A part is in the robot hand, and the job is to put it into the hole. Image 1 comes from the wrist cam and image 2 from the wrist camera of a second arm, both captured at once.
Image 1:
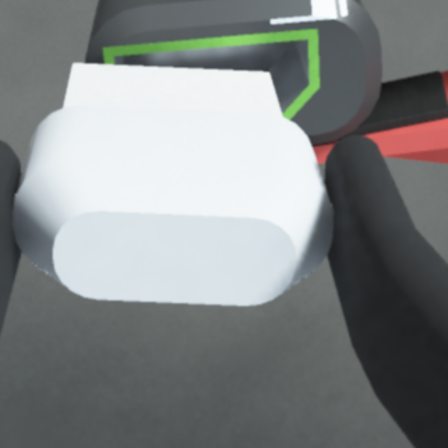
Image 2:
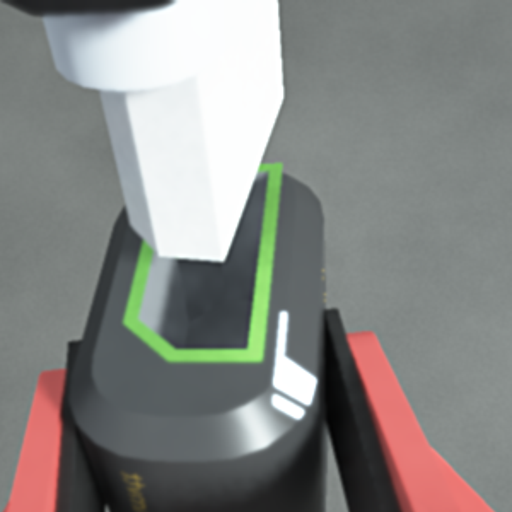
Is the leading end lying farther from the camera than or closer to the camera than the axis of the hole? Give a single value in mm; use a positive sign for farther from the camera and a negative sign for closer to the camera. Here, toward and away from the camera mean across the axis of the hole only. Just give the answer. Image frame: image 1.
+0.2
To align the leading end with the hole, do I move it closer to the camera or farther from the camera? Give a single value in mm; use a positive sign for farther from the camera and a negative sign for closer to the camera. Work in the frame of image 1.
-0.2
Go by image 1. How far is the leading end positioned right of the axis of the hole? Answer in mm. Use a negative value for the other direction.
-5.4
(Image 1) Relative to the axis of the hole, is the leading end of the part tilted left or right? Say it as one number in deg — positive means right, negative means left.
-1
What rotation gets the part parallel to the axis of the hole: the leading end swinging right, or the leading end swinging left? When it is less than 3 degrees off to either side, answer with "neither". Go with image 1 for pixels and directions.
neither
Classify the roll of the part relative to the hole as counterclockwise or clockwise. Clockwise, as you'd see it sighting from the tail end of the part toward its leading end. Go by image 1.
Clockwise
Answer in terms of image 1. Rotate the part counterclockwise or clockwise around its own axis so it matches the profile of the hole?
Counterclockwise
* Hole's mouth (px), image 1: (213, 84)
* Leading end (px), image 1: (169, 102)
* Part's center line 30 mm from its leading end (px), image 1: (173, 223)
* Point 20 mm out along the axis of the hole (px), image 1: (220, 152)
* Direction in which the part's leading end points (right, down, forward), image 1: [0.00, -0.40, 0.92]
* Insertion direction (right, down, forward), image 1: [0.02, -0.40, 0.91]
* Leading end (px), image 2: (206, 172)
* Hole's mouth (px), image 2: (205, 253)
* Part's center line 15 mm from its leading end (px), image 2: (182, 7)
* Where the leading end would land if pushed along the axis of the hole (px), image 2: (212, 214)
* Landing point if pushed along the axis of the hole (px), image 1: (169, 88)
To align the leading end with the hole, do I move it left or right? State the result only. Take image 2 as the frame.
Left
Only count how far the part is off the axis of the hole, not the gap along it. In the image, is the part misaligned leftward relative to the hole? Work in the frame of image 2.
No
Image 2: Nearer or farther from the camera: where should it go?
nearer
